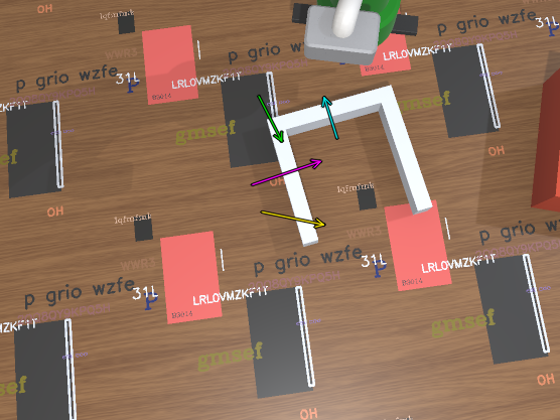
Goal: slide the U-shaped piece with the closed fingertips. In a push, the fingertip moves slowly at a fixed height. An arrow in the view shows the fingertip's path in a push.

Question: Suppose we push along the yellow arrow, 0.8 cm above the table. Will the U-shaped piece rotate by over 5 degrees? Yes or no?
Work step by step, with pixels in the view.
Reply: The push goes from [261, 211] to [323, 224].
In the view, it goes mostly right.
The center of mass is at [342, 150].
The push's line passes below the center of mass.
Pushing right, below the center of mass, turns it counterclockwise.
Answer: Yes
